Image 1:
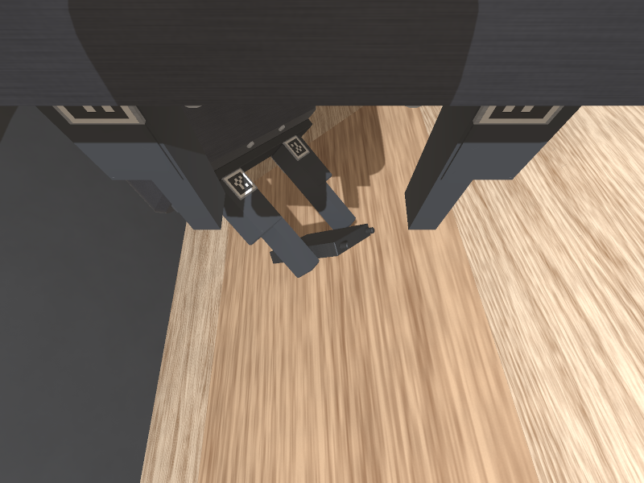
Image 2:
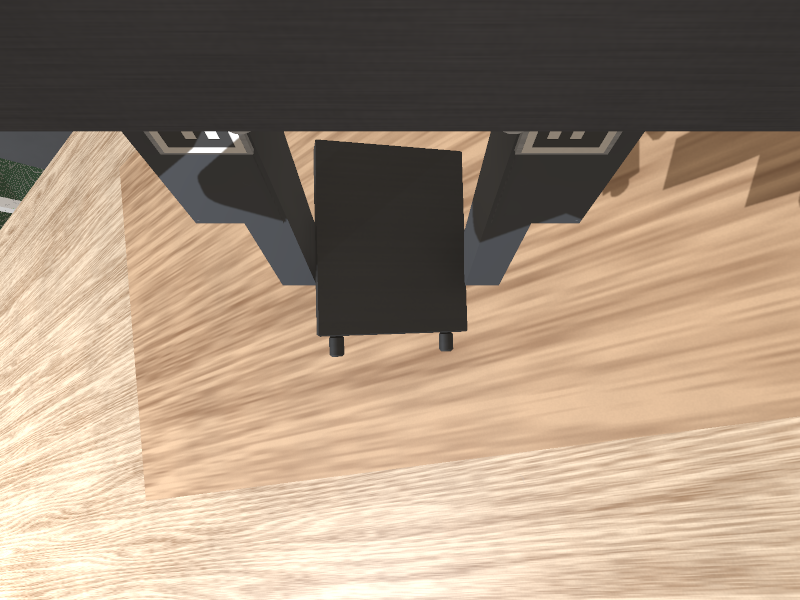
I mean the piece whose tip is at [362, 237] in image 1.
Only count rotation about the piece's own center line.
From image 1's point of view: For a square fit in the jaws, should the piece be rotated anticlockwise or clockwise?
Anticlockwise
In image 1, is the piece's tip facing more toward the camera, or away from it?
Toward
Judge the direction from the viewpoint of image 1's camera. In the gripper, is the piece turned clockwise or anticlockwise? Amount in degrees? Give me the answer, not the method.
Clockwise, 14.9°
